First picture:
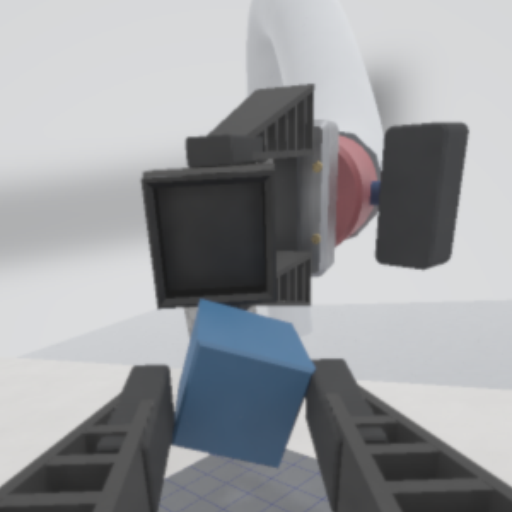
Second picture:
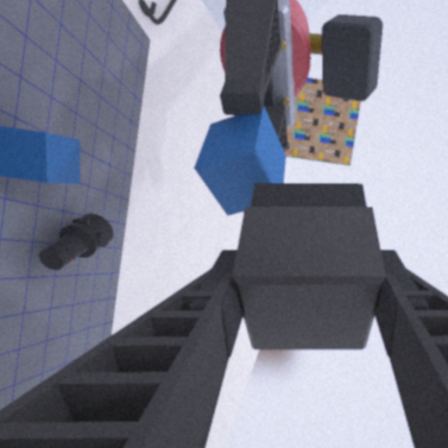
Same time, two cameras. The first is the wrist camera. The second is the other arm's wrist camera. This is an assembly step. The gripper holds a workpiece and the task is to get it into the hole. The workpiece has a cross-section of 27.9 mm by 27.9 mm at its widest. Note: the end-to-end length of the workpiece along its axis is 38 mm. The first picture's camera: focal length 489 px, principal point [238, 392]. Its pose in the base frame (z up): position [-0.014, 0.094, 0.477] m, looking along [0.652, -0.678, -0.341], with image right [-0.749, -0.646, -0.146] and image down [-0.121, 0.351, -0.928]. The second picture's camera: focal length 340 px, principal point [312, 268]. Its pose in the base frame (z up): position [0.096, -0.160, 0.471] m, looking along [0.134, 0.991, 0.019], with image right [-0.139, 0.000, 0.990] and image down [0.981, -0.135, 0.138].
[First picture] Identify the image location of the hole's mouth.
[212, 244]
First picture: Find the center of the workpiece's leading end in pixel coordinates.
[233, 353]
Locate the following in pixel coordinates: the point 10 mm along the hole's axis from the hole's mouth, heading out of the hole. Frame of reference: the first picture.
[212, 249]
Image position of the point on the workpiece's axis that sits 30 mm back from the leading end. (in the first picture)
[239, 396]
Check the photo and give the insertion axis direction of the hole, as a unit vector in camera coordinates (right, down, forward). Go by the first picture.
[-0.03, -0.44, 0.90]
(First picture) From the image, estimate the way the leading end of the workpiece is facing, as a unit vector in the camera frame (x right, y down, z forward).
[-0.05, -0.42, 0.90]
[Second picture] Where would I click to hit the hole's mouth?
[308, 223]
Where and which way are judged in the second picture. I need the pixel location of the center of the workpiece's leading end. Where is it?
[239, 187]
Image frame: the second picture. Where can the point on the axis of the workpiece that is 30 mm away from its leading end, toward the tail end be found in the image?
[248, 148]
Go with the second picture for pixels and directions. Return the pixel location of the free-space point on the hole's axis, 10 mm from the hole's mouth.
[308, 207]
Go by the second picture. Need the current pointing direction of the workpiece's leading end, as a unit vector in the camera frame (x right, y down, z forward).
[0.00, 0.78, -0.63]
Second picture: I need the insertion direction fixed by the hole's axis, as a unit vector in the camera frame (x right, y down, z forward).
[0.01, 0.77, -0.64]
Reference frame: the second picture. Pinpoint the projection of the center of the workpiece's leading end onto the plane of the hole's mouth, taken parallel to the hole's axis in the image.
[233, 215]
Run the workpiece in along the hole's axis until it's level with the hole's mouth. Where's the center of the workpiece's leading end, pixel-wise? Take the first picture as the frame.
[232, 333]
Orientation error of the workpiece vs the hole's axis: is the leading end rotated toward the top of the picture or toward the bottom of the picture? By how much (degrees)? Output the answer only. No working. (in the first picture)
Down, 1 degree
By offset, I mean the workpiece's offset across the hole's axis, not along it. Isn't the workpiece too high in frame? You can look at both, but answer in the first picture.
No
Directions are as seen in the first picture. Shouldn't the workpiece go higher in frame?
Yes
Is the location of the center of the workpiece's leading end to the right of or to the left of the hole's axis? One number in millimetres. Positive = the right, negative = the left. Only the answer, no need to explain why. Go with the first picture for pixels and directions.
6
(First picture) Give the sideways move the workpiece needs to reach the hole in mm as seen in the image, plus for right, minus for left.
-6 mm
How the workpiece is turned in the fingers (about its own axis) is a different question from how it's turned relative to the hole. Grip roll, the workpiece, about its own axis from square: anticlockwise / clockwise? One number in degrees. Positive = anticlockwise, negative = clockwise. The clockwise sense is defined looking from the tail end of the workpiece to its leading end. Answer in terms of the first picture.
-18
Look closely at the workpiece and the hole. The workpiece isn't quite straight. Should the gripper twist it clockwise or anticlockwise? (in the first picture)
anticlockwise
